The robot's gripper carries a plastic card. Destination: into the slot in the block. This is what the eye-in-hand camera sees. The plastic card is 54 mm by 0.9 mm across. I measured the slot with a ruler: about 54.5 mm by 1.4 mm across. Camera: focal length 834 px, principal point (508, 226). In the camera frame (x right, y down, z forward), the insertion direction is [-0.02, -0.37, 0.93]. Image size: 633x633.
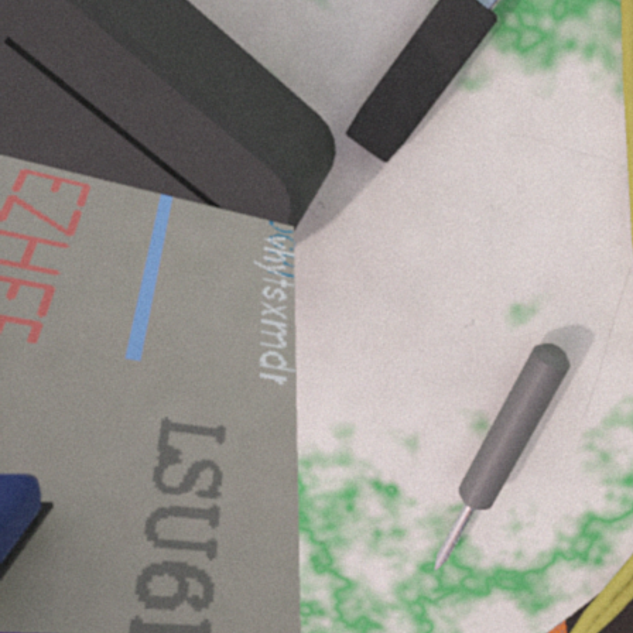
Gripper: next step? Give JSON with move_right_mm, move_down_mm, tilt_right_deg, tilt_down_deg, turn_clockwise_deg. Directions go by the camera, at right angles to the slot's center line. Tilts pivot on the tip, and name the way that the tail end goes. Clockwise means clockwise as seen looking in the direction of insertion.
{"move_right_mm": -7.7, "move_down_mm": -0.3, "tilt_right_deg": -11, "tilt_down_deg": -14, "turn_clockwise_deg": 20}
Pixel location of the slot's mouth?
(135, 143)
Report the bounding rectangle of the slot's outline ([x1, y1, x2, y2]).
[7, 39, 252, 237]
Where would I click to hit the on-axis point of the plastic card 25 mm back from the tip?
(95, 286)
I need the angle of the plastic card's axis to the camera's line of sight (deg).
33.4
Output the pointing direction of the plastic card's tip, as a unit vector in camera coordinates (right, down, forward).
[-0.21, -0.57, 0.79]
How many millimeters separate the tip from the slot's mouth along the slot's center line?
24 mm
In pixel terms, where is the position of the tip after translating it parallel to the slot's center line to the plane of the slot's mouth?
(178, 144)
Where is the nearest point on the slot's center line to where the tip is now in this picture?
(74, 185)
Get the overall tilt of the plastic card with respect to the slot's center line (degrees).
17.9
